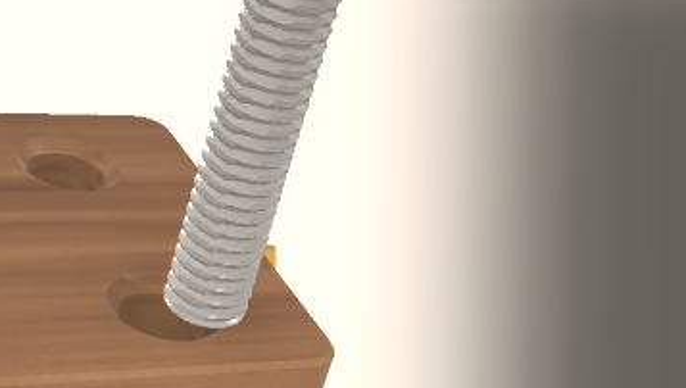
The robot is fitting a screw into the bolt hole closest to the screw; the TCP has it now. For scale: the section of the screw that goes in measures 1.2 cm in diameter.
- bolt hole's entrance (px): [164, 306]
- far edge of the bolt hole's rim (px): [171, 284]
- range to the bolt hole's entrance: 24.2 cm
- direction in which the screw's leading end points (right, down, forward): [-0.25, 0.84, 0.49]
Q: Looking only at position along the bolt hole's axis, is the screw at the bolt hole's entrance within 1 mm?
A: yes
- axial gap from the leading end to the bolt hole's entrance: 0 mm
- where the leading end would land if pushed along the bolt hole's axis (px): [203, 306]
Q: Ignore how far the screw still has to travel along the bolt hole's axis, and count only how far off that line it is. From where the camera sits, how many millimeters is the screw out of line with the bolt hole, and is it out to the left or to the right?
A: 5 mm, to the right
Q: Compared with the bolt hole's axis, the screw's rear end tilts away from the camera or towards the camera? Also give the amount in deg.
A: towards, 1.3 degrees
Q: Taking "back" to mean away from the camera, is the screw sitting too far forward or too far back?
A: too far back
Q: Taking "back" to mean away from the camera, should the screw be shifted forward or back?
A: forward
